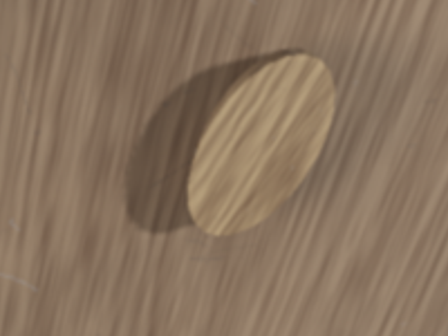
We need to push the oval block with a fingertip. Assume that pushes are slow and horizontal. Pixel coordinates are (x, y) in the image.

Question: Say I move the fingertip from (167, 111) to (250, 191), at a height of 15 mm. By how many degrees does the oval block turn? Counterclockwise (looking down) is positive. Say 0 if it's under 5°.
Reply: 52
